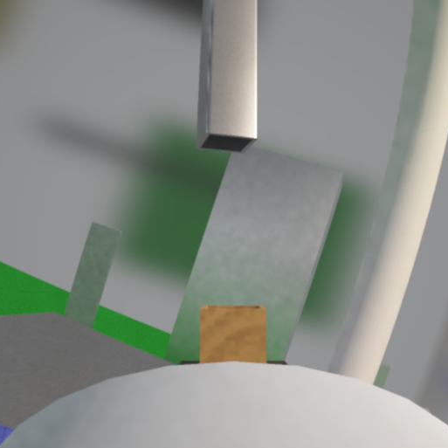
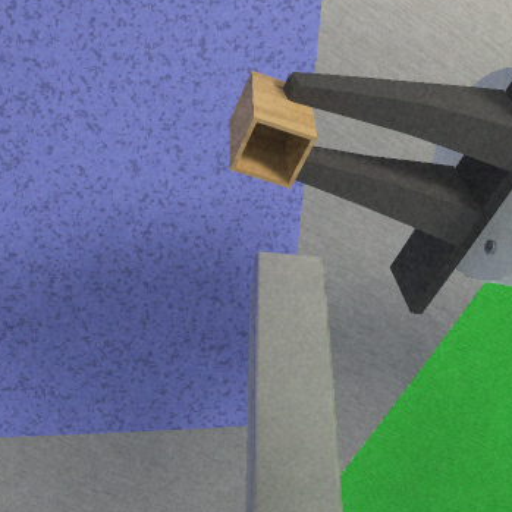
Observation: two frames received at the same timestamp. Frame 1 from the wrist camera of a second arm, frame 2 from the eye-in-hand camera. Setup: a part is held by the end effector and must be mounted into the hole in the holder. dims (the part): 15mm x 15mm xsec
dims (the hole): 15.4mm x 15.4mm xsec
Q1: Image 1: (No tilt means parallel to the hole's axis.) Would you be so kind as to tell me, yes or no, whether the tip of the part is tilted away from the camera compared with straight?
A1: No

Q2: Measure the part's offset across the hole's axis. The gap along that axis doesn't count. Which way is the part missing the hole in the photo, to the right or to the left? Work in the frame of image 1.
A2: It's missing it to the left.

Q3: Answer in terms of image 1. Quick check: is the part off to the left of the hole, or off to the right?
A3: It's off to the left.

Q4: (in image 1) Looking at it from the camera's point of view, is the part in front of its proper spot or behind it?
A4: front

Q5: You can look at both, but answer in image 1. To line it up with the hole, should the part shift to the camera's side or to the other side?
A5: the other side

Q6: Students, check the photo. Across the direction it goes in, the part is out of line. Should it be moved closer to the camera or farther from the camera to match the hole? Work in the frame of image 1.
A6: Farther
